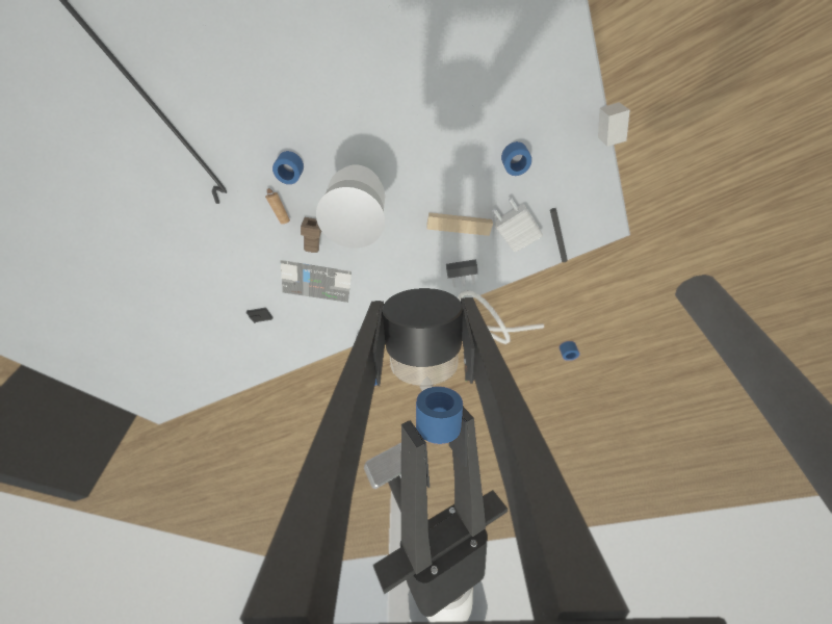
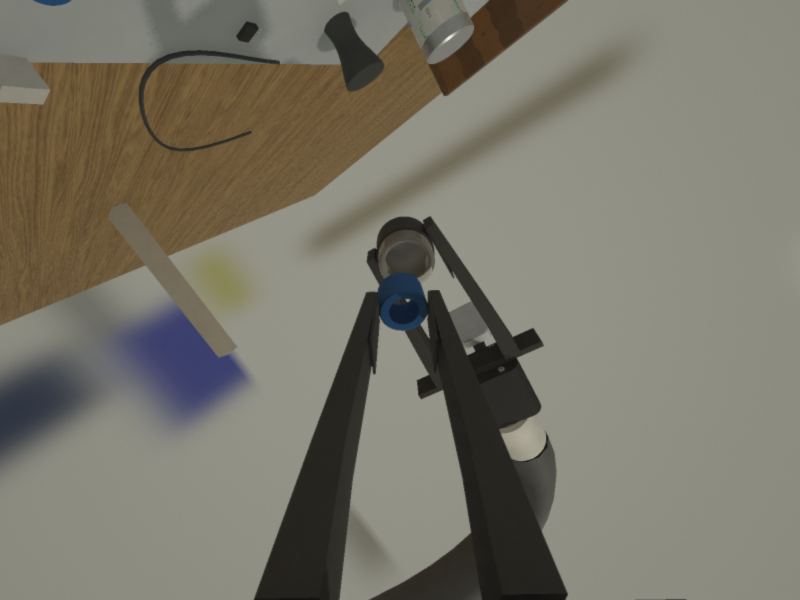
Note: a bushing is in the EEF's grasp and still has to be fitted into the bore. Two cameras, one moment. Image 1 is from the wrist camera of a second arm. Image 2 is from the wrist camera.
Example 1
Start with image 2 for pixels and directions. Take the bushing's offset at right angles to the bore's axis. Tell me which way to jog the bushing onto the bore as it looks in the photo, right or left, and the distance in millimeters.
Right, 5.9 millimeters
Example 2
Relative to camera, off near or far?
Far
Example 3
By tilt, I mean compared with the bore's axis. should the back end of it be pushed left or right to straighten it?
left
